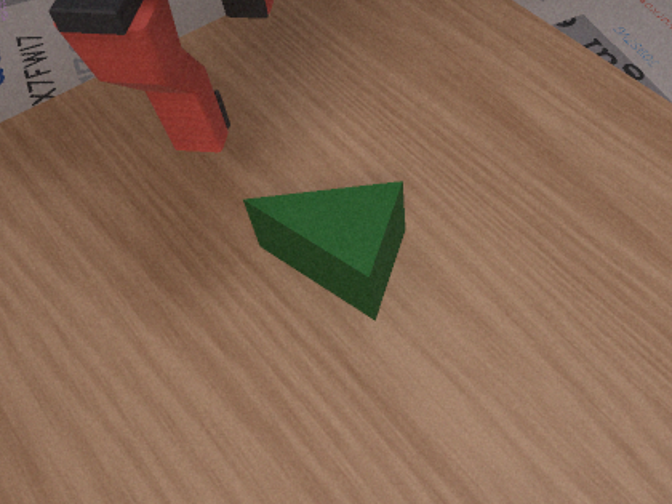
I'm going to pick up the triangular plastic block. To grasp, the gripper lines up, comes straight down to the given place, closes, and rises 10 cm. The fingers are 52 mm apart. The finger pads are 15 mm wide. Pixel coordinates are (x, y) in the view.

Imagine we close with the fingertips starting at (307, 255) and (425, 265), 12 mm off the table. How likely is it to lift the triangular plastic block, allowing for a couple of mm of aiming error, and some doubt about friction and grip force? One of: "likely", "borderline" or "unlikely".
unlikely
